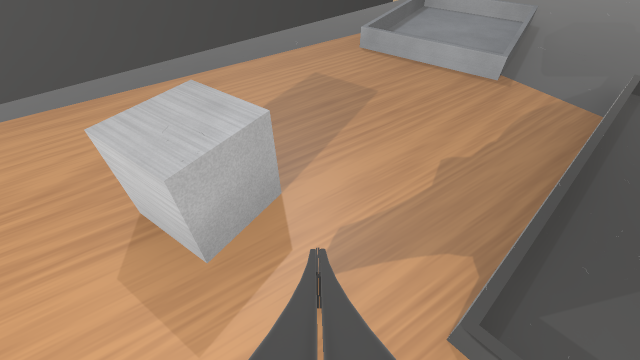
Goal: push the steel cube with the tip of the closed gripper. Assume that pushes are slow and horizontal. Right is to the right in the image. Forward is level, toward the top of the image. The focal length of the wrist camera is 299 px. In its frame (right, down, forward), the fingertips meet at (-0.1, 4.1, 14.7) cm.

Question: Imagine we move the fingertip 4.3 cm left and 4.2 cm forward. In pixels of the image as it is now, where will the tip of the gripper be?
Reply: (246, 199)

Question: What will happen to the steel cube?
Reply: It slides, and turns counterclockwise by about 10° (seen from above).
